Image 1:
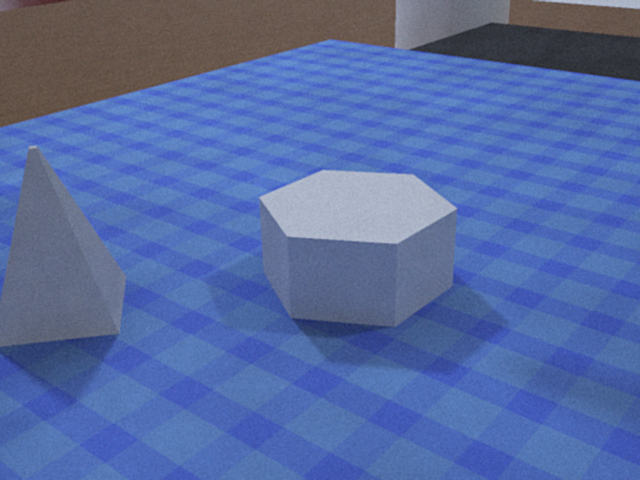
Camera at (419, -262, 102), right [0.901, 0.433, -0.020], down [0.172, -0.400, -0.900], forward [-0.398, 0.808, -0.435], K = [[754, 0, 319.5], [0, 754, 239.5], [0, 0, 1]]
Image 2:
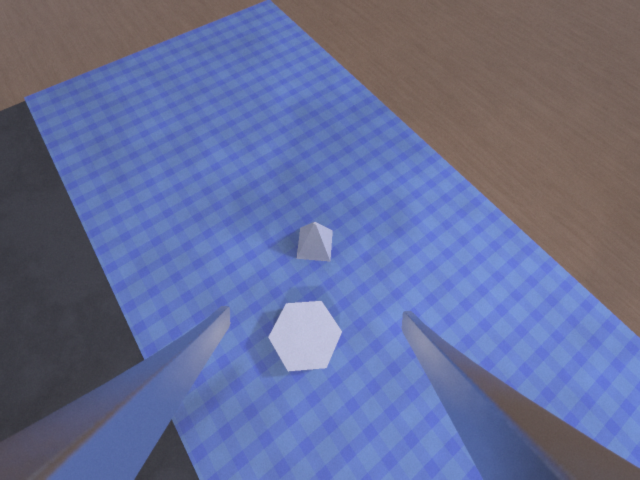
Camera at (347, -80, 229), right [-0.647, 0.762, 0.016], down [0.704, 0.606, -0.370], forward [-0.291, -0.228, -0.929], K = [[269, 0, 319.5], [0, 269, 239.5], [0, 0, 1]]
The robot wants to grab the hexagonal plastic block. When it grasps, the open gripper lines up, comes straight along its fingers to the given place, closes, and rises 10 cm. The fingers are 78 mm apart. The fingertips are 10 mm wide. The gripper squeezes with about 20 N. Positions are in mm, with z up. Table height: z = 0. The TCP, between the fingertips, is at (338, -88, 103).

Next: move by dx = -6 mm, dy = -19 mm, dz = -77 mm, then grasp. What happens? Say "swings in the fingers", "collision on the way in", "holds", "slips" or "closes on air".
closes on air

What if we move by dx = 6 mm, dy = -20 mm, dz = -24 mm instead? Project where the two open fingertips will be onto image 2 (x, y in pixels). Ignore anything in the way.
(209, 304) and (351, 308)

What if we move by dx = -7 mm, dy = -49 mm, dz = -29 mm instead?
(197, 257) and (326, 260)
